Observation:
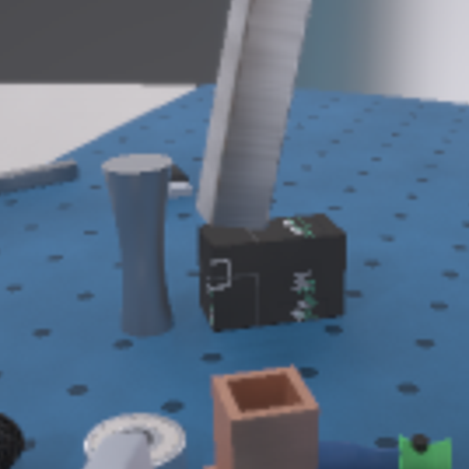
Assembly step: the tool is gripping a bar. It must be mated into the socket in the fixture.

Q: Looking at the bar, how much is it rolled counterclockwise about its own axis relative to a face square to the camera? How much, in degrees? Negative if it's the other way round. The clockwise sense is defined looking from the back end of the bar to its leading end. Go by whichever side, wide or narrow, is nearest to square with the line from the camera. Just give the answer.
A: 18

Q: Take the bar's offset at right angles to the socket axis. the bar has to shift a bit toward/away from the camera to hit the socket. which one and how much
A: toward, 6 mm

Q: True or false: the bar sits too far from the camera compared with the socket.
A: True

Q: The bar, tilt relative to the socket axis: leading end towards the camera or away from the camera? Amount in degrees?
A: Towards, 2°

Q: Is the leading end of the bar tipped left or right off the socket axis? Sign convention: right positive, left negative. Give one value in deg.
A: -11

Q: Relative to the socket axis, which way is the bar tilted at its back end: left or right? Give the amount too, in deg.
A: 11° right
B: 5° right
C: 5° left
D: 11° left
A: A

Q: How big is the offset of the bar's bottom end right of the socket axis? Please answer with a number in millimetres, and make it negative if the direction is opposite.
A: -5

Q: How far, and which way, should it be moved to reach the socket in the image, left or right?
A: 5 mm right

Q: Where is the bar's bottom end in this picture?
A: (230, 217)

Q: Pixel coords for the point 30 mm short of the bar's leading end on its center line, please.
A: (263, 40)

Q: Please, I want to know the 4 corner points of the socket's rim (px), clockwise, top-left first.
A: (225, 380), (286, 372), (304, 403), (240, 412)

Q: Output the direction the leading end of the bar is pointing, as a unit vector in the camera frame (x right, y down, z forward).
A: [-0.19, 0.85, 0.49]

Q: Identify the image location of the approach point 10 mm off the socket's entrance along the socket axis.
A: (263, 341)

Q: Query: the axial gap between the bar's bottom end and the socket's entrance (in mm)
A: 30 mm

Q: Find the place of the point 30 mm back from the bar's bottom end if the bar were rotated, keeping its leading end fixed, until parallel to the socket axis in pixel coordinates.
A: (227, 38)

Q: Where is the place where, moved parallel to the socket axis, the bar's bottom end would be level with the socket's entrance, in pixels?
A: (233, 376)
